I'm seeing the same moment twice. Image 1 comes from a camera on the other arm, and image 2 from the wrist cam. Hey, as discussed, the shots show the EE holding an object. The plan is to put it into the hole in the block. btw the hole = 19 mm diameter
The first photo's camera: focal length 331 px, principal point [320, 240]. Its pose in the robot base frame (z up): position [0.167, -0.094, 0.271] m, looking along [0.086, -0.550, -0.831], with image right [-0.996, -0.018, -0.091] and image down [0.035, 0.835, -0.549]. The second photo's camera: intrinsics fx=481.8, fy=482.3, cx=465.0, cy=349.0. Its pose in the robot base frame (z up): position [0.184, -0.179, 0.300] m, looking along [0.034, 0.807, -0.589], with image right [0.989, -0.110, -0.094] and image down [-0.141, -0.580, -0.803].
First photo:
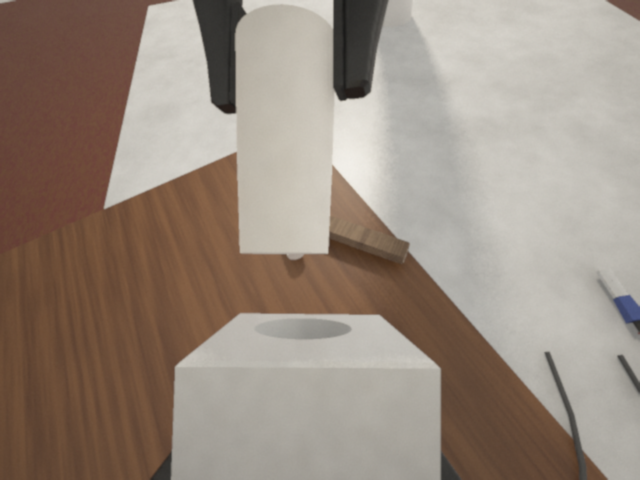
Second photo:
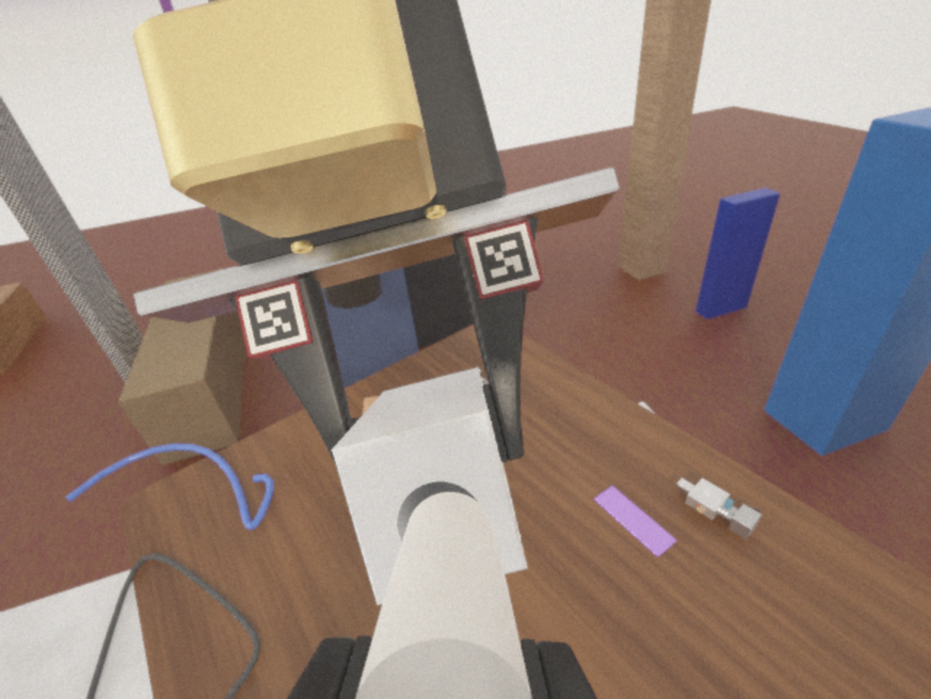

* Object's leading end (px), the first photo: [284, 253]
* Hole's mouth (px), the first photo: [303, 327]
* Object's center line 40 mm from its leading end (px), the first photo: [286, 45]
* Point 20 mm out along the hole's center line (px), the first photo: [305, 225]
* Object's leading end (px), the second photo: [449, 533]
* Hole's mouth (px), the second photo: [440, 523]
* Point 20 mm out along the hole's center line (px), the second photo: [434, 575]
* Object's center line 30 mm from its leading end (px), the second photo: [446, 649]
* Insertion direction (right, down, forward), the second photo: [0.00, -0.10, 1.00]
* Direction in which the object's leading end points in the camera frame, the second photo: [-0.02, -0.11, 0.99]
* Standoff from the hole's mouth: 14 mm
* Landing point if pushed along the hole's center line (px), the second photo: [451, 501]
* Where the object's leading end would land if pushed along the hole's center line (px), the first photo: [282, 331]
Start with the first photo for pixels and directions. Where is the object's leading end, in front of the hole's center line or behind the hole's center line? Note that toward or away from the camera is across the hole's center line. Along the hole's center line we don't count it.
In front
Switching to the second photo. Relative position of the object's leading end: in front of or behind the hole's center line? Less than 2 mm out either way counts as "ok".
In front
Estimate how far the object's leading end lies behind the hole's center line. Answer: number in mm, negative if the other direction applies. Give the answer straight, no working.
-5
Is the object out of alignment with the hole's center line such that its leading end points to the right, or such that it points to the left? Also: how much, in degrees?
Left, 1°
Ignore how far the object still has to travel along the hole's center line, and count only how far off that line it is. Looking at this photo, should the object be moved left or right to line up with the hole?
It should be moved left.
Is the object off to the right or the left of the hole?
It's off to the right.
